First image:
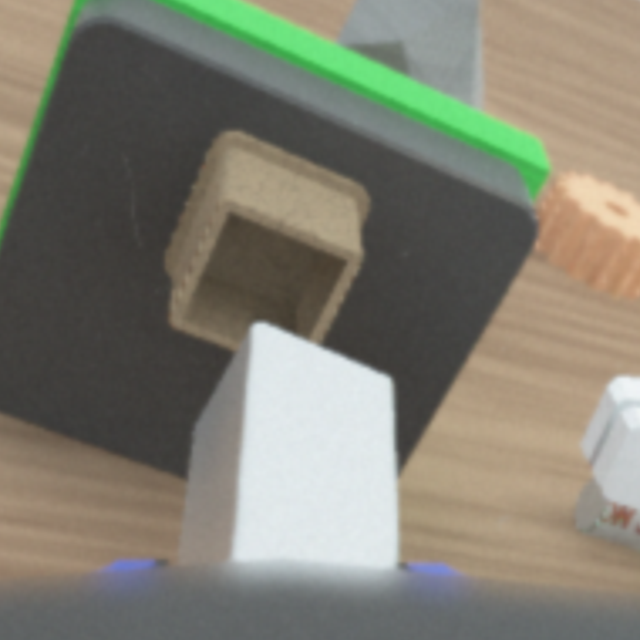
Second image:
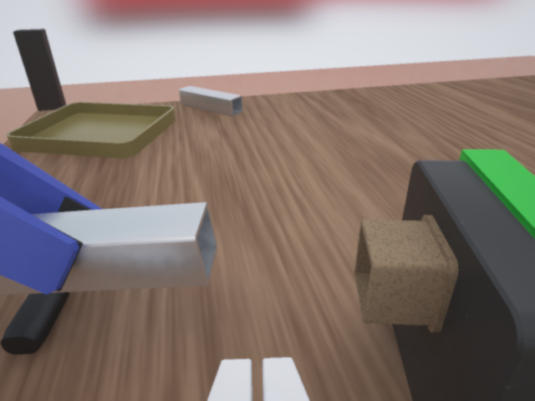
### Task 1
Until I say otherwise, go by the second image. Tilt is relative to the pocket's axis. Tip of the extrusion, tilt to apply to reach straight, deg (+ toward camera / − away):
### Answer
-3°
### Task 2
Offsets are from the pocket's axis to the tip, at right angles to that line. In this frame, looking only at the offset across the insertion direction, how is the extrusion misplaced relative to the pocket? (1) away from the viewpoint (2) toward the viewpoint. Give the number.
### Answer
2
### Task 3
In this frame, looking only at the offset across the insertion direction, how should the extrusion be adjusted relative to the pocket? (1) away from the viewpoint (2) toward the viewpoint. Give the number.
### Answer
1
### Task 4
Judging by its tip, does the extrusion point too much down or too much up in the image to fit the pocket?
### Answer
up
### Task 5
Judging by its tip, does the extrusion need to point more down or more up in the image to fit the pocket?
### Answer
down
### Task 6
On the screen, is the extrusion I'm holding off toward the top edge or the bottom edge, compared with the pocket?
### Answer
top
